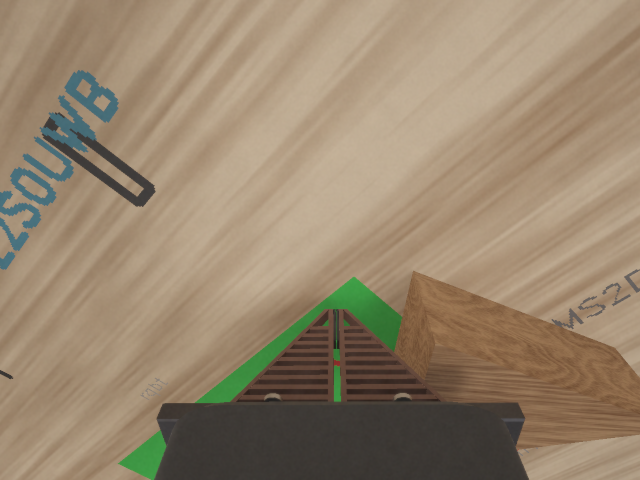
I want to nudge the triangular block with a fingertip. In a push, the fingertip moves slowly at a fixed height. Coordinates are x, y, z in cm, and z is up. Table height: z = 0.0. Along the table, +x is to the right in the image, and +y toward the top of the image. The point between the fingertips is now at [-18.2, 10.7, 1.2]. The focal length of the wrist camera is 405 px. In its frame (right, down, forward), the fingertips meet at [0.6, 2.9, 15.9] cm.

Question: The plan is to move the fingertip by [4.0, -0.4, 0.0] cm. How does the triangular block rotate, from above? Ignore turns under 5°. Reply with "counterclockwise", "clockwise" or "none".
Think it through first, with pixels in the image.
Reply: The push goes from [336, 313] to [436, 322].
In the image, it goes mostly right.
The center of mass is at [486, 372]. Projected to the push's height, it's at [479, 357].
The push's line passes above the center of mass.
Pushing right, above the center of mass, turns it clockwise.
Answer: clockwise
